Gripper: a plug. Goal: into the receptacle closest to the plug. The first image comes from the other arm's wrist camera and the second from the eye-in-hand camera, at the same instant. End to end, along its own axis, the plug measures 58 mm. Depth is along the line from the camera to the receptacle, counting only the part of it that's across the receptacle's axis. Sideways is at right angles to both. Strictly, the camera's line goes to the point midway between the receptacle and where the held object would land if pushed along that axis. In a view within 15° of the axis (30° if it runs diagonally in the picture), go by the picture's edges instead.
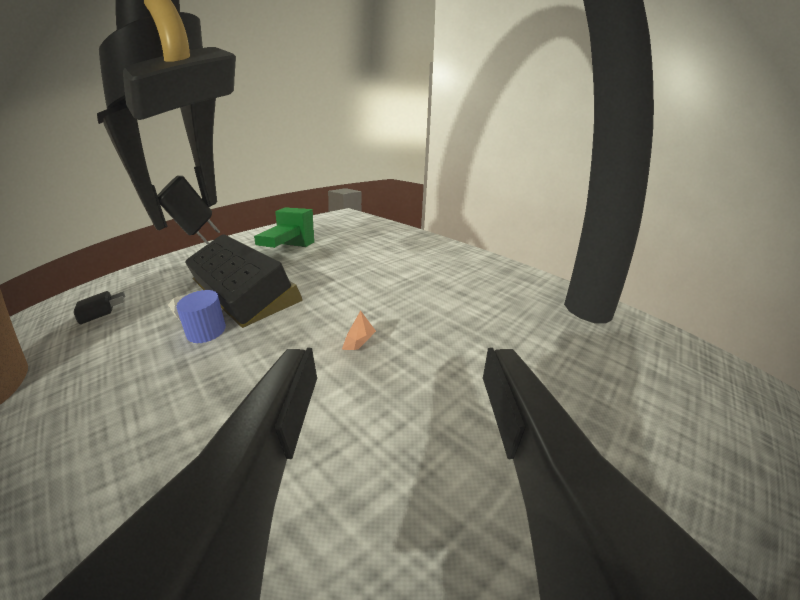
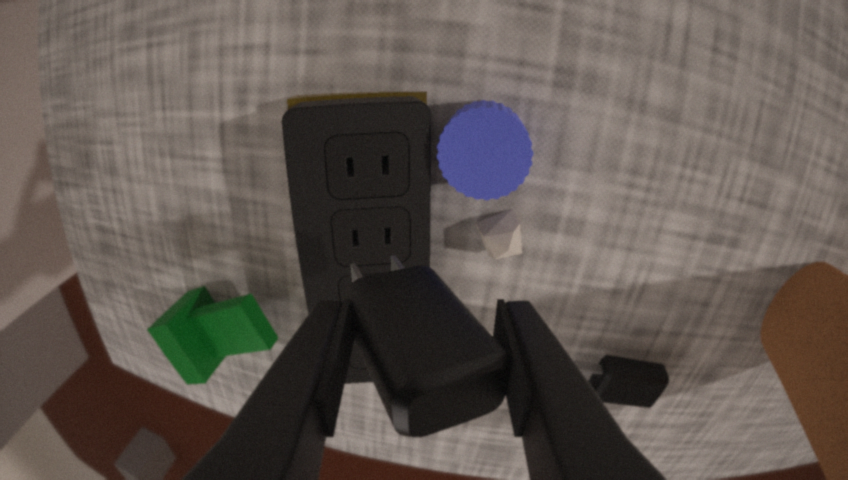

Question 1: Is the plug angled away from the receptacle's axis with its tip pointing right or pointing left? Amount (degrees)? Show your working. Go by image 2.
Tip at (373,267)
50 mm back along its center line: (442,378)
If it were straight, that would be at (383,388)
The difference has a component of 61.0 px right
At about 4.88 px/mm, that's 61.0 / 4.88 = 12.5 mm
Its back end leans asin(12.5 / 50) = 14° that way, so its tip points left
Answer: left, 14 degrees

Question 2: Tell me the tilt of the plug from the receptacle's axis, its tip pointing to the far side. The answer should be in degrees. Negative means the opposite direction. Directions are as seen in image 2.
0

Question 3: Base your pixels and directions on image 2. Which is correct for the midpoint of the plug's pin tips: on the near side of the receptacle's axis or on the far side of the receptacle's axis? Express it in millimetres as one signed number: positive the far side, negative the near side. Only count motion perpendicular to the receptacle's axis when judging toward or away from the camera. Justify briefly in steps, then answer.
Image 2: tip at (373,267), receptacle at (371,237)
Image 1: tip at (213,237), receptacle at (227,267)
Let g be the gap along the axis, d the offset away from image 2's camera, and s the offset to the right in image 2
s ≈ 0.0 mm
In image 2 it looks 9.3 mm out along the axis: 0.42 g + 0.91 d = 9.3
In image 1 it looks 27.2 mm out along the axis: 0.91 g + 0.41 d - 0.08 s = 27.2
Solving: g = 31.9 mm, d = -4.5 mm
Answer: -4.5
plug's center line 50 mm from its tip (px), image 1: (174,193)
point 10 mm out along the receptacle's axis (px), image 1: (222,258)
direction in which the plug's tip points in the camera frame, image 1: [0.31, 0.56, 0.77]
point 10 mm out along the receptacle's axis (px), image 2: (372,249)
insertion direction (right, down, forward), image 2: [-0.15, -0.43, 0.89]
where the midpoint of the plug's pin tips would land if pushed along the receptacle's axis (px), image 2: (370,226)
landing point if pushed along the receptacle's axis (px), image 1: (229,269)

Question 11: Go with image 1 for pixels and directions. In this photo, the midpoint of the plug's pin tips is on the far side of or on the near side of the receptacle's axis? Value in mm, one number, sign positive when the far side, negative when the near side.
-4.7

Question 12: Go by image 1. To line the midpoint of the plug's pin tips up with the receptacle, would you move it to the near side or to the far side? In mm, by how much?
far side, 4.7 mm

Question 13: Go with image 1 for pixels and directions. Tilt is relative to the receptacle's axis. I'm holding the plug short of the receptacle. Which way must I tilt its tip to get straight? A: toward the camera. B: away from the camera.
A

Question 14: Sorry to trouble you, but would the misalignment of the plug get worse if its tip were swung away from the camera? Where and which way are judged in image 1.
Yes
